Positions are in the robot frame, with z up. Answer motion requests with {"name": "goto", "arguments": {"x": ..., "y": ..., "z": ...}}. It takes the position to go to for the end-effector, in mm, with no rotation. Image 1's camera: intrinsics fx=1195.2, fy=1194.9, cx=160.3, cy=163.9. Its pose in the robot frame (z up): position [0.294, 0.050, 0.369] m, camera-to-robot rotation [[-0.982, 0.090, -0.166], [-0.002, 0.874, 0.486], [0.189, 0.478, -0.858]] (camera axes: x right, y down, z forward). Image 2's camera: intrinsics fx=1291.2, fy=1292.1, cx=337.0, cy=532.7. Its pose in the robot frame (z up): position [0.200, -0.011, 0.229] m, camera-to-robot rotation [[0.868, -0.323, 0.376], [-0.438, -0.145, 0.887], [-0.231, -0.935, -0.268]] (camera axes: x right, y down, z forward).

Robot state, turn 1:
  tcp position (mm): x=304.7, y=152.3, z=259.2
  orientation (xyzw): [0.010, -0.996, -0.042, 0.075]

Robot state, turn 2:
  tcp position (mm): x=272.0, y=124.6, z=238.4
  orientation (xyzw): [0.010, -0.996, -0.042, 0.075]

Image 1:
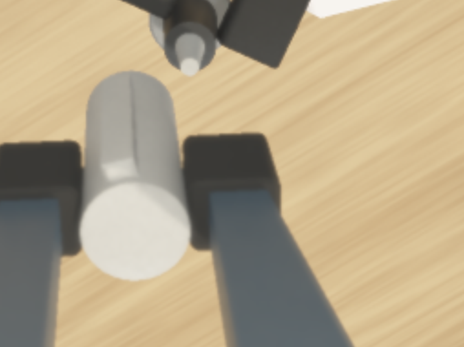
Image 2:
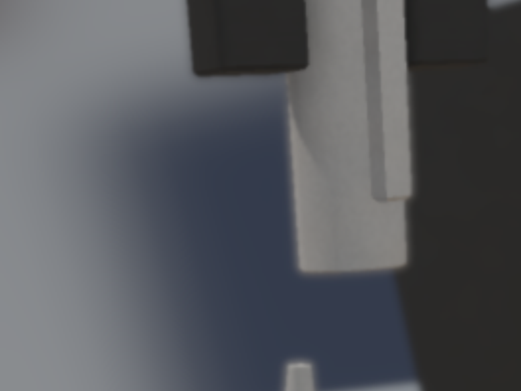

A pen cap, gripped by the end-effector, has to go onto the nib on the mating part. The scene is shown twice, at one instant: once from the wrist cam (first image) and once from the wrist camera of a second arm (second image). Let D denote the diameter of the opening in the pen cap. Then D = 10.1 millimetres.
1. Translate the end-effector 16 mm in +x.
{"name": "goto", "arguments": {"x": 288.0, "y": 124.6, "z": 238.4}}
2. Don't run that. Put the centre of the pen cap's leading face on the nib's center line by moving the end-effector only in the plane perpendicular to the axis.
{"name": "goto", "arguments": {"x": 263.7, "y": 121.6, "z": 240.0}}
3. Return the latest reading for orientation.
[0.010, -0.996, -0.042, 0.075]
